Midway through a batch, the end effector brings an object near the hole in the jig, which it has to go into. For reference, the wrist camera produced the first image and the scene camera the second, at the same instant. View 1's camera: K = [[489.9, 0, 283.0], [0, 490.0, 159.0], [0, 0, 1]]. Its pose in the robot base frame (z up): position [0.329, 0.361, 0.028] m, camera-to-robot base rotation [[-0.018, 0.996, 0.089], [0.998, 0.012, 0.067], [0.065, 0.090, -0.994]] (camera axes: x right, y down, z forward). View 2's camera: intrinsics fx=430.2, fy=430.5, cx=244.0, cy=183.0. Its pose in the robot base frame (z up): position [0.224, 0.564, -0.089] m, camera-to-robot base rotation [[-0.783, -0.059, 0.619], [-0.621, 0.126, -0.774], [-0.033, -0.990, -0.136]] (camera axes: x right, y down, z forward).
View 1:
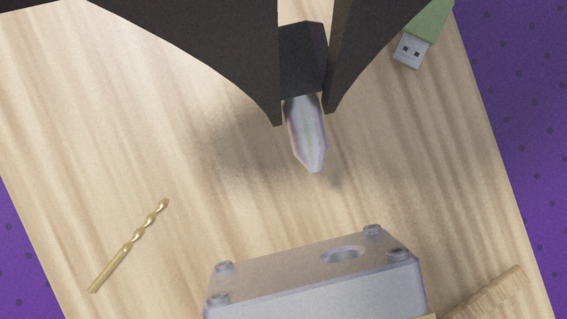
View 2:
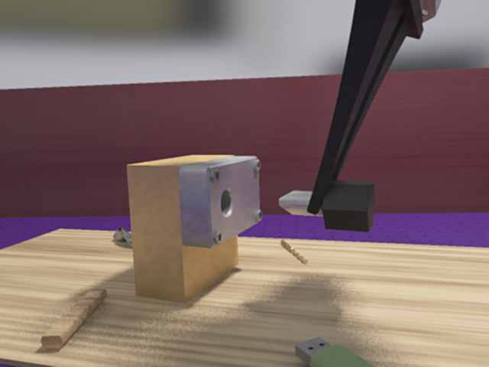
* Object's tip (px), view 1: (316, 171)
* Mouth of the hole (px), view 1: (342, 253)
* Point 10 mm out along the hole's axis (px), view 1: (335, 224)
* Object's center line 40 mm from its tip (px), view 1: (287, 49)
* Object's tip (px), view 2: (280, 201)
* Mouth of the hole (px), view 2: (227, 202)
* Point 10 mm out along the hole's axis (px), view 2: (244, 203)
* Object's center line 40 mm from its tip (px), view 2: (359, 205)
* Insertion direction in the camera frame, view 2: [-0.91, -0.03, 0.41]
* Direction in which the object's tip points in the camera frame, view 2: [-0.91, -0.03, 0.41]
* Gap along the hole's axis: 29.1 mm
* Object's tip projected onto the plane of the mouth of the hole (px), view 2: (229, 199)
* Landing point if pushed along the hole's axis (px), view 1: (335, 256)
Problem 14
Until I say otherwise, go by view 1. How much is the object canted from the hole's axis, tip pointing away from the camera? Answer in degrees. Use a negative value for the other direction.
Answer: 0.0
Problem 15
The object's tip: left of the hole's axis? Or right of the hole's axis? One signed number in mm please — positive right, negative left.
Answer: -2.4
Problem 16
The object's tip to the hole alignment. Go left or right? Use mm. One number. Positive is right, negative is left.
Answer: 2.4
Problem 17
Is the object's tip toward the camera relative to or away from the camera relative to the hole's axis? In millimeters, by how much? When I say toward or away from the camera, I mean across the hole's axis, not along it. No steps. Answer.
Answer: Toward, 1.3 mm
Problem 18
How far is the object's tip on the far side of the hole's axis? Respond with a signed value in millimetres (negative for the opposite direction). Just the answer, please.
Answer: -1.3
